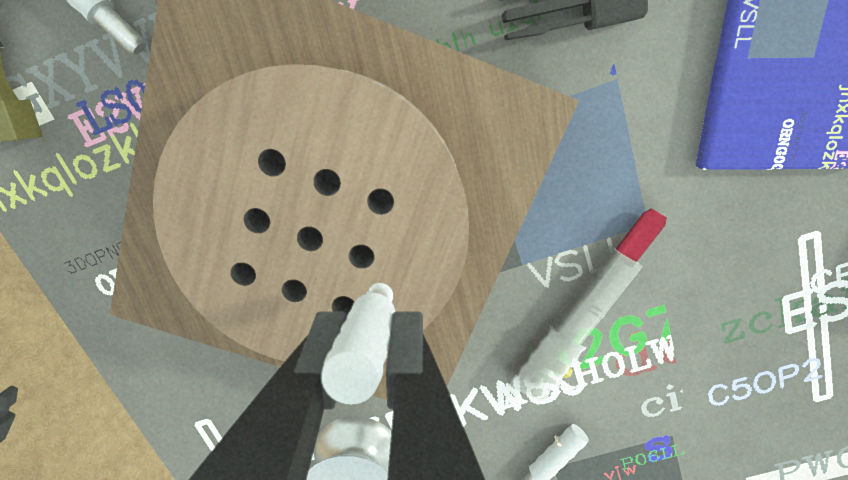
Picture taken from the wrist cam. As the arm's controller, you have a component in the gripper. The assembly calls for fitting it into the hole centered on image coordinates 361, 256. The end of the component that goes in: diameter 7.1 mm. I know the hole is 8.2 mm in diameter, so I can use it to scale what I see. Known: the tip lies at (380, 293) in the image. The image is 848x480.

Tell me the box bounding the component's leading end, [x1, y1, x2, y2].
[371, 284, 390, 302]

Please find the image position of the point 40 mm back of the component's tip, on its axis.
(357, 358)

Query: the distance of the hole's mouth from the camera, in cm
14.1 cm

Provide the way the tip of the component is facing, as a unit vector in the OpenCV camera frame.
[0.02, -0.19, 0.98]

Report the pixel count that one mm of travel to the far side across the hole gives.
3.0

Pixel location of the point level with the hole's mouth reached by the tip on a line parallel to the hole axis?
(386, 269)

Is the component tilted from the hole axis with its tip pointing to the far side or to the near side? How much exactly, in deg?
far side, 8 deg

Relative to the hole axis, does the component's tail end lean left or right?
left

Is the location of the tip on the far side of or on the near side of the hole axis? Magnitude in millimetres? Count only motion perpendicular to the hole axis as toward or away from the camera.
far side, 1.8 mm

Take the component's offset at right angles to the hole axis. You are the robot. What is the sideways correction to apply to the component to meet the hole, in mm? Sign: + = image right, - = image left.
-8.5 mm

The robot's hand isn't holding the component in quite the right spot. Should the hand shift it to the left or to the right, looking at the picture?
It should shift it to the left.
